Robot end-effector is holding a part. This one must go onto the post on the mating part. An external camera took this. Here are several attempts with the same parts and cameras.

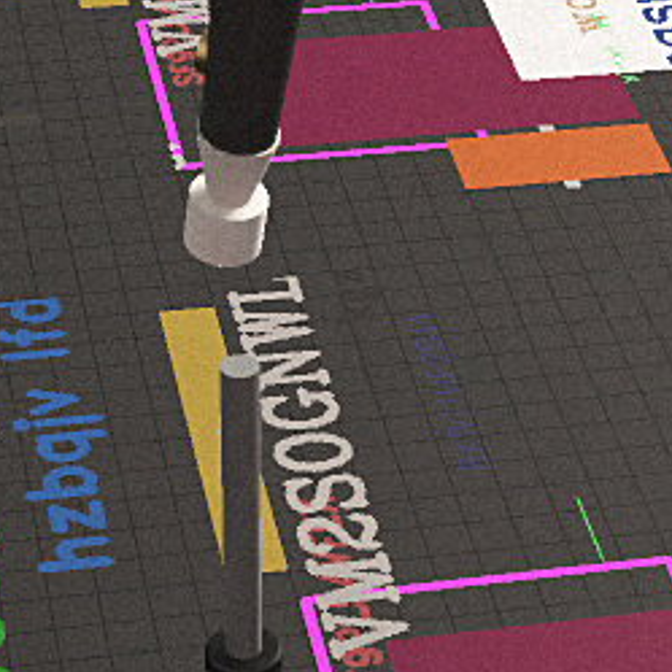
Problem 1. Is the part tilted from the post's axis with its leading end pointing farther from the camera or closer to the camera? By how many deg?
7° farther
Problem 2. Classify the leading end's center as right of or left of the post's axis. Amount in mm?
2.6 mm left
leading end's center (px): (222, 242)
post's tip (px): (239, 366)
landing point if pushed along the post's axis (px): (224, 375)

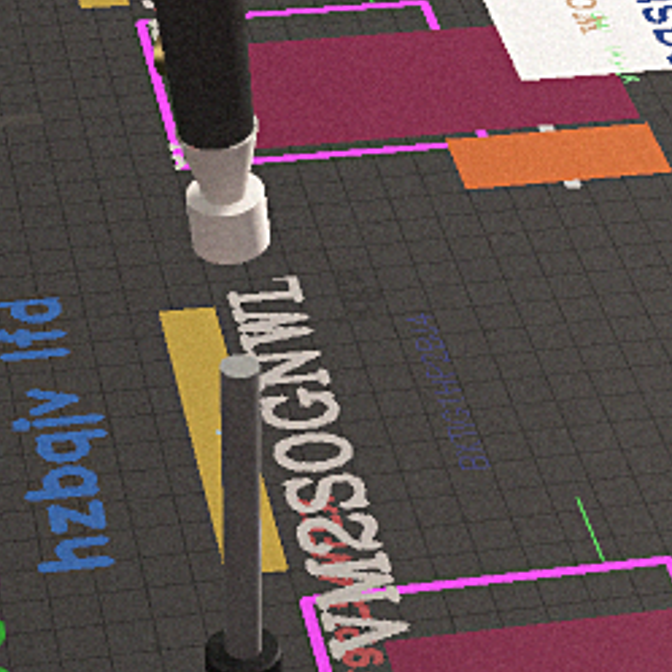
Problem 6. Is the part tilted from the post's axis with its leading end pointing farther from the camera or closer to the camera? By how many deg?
4° farther
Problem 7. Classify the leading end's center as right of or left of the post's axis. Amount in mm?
1.1 mm left
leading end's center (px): (231, 241)
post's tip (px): (239, 366)
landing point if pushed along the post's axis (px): (233, 361)

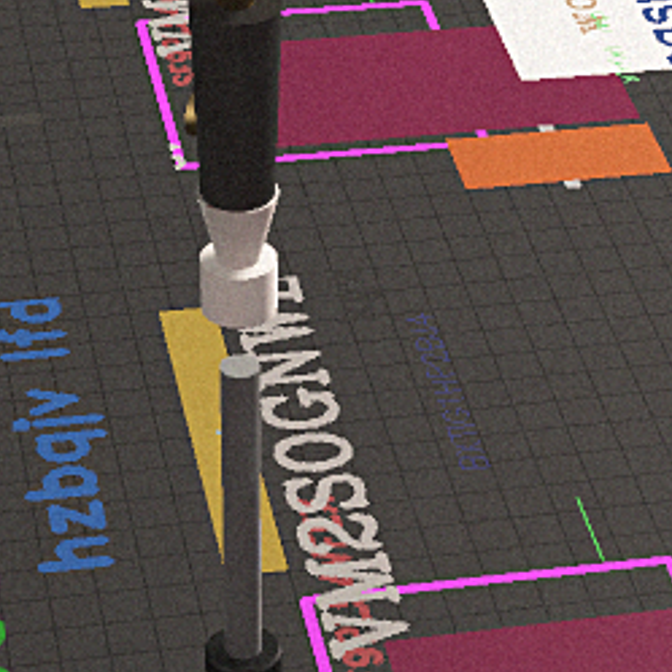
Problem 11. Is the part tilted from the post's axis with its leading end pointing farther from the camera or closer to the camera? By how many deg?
0°
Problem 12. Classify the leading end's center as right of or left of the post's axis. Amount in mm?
0.0 mm
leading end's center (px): (239, 308)
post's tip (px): (239, 366)
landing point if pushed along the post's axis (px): (239, 366)

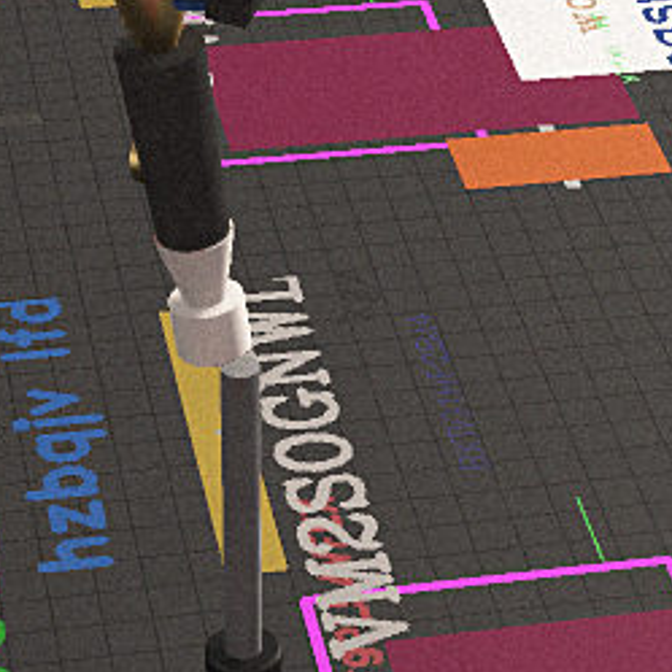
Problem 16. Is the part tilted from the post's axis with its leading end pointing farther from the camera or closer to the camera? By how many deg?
2° closer
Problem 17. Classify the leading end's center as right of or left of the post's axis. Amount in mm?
4.1 mm left
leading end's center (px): (214, 347)
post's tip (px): (239, 366)
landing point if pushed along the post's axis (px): (214, 361)
